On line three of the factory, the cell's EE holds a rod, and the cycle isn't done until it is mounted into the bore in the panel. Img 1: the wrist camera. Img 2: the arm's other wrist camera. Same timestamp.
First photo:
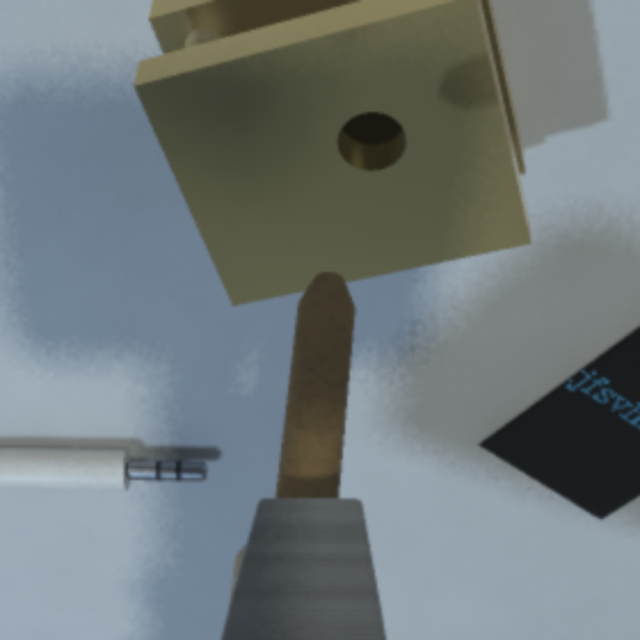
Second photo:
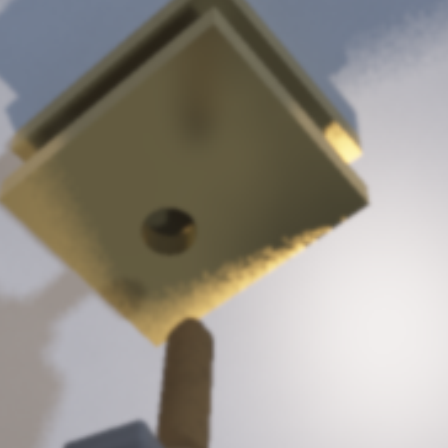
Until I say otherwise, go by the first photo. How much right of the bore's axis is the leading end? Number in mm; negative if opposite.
-4.1

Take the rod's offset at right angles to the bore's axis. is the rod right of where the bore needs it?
no

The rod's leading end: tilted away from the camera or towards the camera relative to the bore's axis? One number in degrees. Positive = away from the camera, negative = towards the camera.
-7

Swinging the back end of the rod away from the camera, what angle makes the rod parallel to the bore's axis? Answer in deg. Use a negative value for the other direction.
-7
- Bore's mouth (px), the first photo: (371, 142)
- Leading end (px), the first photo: (329, 282)
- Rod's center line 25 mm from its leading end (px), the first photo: (309, 471)
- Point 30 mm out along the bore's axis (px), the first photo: (365, 310)
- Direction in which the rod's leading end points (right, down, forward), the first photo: [0.11, -0.85, 0.51]
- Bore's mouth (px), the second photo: (169, 231)
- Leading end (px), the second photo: (191, 328)
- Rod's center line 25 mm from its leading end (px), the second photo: (182, 437)
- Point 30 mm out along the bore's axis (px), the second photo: (161, 359)
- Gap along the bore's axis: 25.6 mm
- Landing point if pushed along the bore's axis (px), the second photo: (194, 222)
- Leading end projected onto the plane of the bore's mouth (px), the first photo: (337, 141)
